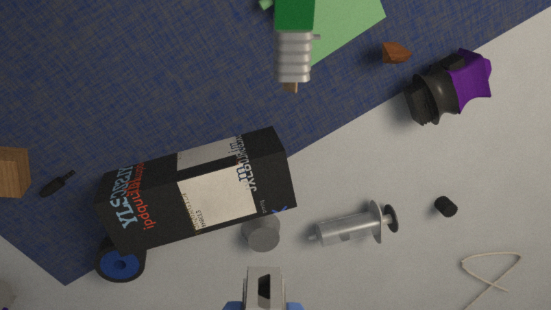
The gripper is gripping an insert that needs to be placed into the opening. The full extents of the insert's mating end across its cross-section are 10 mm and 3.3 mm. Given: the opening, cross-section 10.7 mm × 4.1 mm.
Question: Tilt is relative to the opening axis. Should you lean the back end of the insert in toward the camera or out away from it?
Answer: away
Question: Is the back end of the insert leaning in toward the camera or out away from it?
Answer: toward
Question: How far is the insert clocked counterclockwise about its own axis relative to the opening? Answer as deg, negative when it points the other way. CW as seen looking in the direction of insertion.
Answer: 0
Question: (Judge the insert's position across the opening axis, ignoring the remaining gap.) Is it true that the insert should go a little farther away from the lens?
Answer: No
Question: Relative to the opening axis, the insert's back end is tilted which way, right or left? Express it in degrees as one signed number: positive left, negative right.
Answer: 0
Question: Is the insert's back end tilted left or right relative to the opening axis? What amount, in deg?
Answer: 0°
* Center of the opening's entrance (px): (264, 286)
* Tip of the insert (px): (289, 84)
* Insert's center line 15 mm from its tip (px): (291, 21)
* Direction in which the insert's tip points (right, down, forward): [0.01, 0.79, 0.61]
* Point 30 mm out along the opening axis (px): (265, 211)
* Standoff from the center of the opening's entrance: 64.5 mm
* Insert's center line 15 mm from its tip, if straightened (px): (291, 20)
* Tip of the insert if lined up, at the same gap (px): (266, 93)
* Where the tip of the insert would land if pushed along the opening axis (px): (280, 271)
